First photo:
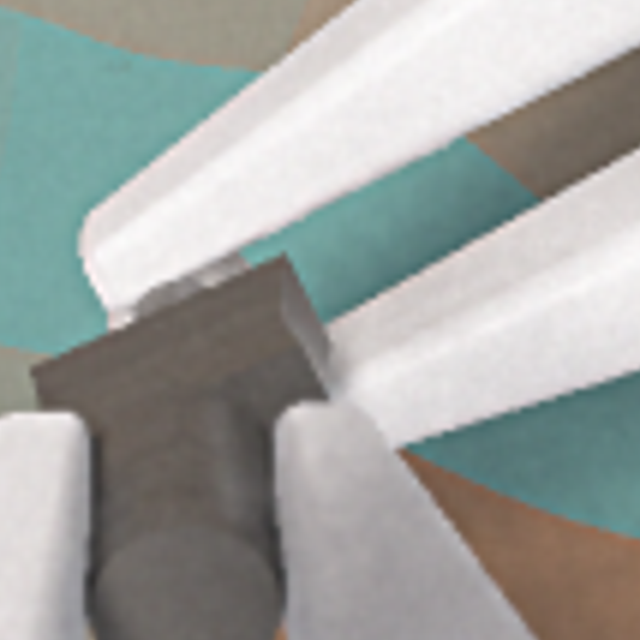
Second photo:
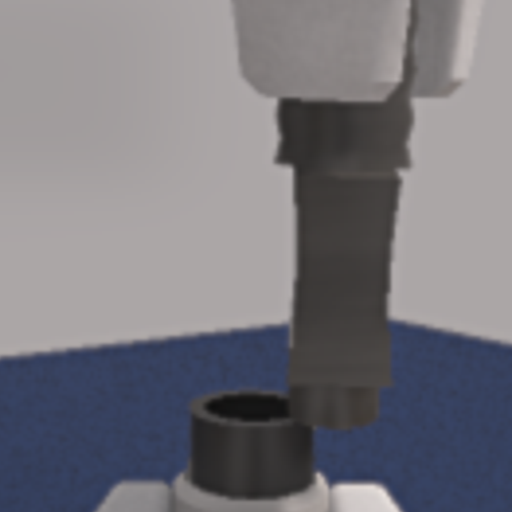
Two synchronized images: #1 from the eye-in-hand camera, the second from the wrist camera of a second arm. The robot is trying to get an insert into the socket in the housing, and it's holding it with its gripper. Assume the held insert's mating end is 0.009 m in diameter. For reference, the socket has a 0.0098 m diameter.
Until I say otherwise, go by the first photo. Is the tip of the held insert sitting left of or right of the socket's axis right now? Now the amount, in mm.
left, 0.8 mm
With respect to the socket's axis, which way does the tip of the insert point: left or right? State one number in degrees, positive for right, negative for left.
0.0
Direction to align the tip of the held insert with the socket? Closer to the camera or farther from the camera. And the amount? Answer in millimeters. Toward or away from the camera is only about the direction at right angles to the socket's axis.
farther, 8.4 mm
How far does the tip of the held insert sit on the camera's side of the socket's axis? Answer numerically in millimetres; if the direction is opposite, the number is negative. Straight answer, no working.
+8.4
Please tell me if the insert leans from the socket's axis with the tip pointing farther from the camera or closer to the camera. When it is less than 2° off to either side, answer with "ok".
ok
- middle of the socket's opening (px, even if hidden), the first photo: (191, 414)
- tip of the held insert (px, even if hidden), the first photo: (180, 326)
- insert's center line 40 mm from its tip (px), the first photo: (185, 572)
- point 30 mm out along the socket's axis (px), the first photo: (197, 601)
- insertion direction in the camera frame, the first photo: [-0.08, -0.29, 0.96]
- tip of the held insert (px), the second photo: (333, 416)
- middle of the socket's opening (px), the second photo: (252, 407)
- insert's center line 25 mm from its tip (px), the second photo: (343, 160)
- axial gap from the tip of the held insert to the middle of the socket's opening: 0.2 mm
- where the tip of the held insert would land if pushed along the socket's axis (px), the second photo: (333, 417)
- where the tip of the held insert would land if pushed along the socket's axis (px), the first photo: (180, 325)
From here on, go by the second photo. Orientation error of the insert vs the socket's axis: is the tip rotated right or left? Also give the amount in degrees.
0.0°
